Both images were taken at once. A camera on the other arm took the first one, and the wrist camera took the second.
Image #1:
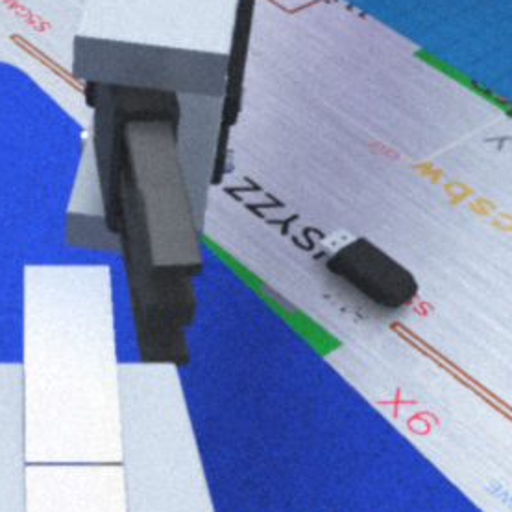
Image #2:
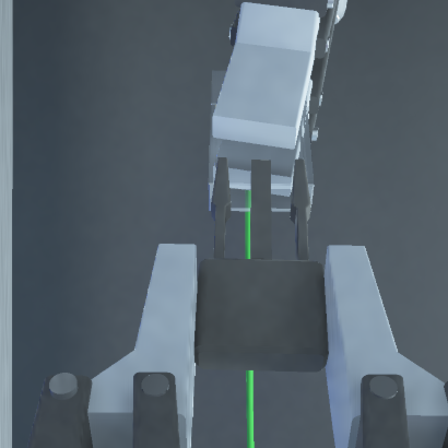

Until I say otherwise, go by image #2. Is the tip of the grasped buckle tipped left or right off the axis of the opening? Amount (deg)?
right, 1.2 deg
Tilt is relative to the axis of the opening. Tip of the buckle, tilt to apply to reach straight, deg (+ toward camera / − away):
-3.6°
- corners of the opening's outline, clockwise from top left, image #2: [214, 188], [307, 189], [305, 208], [214, 207]
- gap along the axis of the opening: 3 mm
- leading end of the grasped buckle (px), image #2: [260, 167]
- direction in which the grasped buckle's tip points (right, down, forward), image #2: [0.03, -0.79, 0.61]
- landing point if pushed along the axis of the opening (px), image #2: [260, 158]
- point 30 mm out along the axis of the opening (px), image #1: [58, 180]
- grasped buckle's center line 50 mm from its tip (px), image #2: [260, 354]
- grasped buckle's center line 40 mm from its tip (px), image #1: [133, 129]
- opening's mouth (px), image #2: [260, 198]
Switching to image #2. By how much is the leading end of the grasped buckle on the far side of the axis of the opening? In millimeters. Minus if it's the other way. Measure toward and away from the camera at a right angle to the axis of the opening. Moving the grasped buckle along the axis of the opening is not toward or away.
-15
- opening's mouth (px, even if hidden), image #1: [63, 332]
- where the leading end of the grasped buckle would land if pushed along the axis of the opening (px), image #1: [173, 335]
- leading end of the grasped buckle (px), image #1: [171, 317]
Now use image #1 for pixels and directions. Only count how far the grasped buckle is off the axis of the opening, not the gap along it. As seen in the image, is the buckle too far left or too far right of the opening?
Too far right
